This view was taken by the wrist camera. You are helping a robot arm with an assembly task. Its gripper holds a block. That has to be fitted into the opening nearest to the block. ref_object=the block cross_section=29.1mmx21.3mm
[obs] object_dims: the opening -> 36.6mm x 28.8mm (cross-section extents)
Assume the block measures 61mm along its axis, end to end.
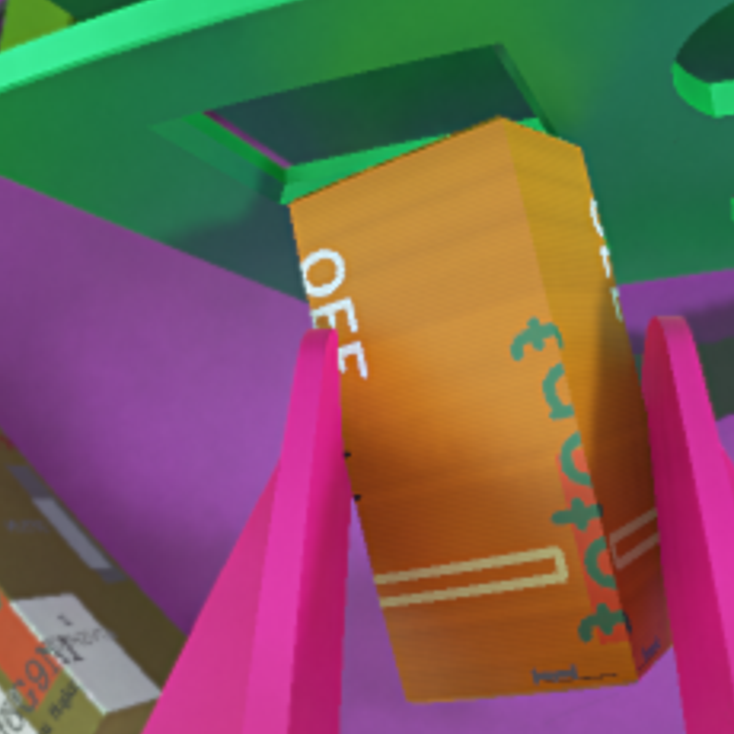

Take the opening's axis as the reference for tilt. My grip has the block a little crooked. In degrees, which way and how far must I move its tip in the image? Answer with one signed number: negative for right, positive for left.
-8°
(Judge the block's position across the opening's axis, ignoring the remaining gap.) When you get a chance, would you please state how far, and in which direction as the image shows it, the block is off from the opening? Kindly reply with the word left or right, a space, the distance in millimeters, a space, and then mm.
right 7.6 mm
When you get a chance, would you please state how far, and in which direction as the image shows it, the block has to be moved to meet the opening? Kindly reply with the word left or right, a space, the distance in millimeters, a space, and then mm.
left 7.6 mm
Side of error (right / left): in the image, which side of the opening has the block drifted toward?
Right
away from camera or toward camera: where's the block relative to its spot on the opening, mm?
away from camera, 3.6 mm
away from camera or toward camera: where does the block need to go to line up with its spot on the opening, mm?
toward camera, 3.6 mm
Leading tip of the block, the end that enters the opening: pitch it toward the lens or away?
Away
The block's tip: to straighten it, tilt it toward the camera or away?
Away, by 4°.
